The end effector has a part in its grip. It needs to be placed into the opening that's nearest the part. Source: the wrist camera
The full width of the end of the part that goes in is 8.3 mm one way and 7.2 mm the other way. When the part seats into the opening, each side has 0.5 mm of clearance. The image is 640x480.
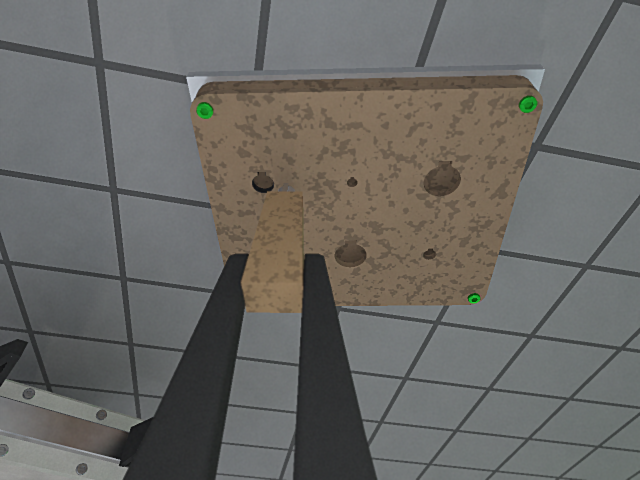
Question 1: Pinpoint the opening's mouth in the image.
[263, 184]

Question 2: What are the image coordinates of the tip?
[287, 190]

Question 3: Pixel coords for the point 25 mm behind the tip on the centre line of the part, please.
[281, 233]

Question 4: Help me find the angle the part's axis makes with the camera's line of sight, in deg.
36°

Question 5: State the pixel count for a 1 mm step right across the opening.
2.6

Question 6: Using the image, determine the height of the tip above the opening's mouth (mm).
1.6 mm

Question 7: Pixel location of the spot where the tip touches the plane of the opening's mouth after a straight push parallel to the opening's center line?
[287, 188]

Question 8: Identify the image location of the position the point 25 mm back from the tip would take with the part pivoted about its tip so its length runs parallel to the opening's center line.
[282, 232]

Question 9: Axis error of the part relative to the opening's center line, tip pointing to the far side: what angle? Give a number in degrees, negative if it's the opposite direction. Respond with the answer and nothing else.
-1

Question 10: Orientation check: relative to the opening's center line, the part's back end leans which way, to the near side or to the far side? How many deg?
far side, 1°
